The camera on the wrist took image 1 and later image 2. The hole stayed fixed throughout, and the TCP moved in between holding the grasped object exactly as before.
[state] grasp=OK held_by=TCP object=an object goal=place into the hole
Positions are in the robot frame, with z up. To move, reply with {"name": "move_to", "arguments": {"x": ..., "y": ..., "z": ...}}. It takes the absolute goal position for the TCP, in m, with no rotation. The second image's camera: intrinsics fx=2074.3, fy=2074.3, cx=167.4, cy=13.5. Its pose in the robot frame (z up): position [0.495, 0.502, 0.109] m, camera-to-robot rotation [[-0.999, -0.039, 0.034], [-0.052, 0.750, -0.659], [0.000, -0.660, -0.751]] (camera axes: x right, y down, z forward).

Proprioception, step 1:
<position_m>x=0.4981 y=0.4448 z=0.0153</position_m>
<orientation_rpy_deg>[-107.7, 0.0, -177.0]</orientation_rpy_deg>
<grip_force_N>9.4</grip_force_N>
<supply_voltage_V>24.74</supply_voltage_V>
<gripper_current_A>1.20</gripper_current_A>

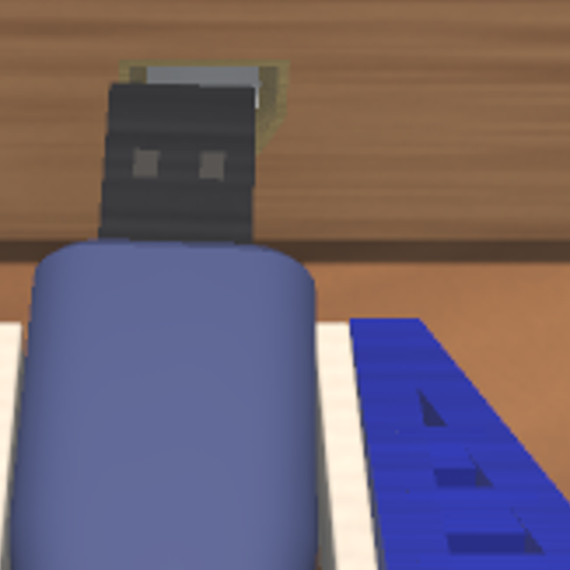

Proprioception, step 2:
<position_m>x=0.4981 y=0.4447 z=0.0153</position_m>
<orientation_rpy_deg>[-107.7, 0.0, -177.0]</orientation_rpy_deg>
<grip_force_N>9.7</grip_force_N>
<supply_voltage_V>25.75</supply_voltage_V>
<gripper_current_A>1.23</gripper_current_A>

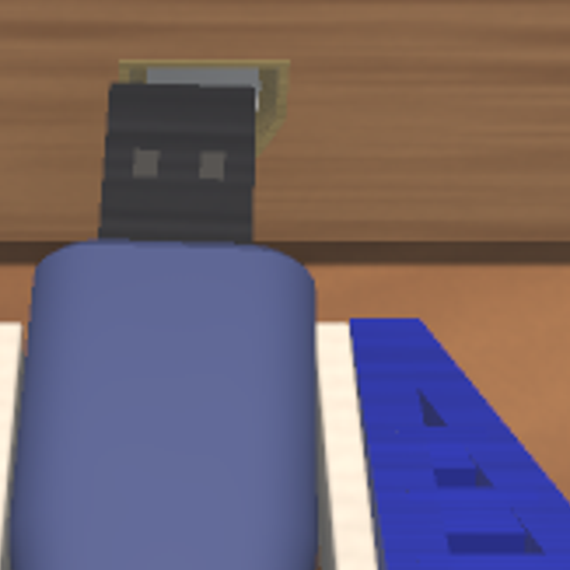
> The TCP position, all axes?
x=0.4981 y=0.4447 z=0.0153
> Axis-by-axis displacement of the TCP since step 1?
x=0.0000 y=-0.0001 z=0.0000
